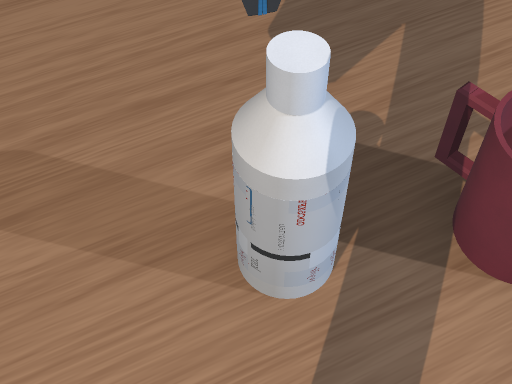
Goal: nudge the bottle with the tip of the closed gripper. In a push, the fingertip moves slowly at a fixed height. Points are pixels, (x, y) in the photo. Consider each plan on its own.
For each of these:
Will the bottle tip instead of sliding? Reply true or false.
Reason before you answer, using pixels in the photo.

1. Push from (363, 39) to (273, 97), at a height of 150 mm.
Center of mass: (289, 189)
The push is 150 mm up, and the edge of the base is 31 mm past the center of mass.
Tipping takes table friction over about 0.2, and most tables have more.
Answer: true

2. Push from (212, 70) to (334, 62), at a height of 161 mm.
Center of mass: (289, 189)
The push is 161 mm up, and the edge of the base is 31 mm past the center of mass.
Tipping takes table friction over about 0.2, and most tables have more.
Answer: true
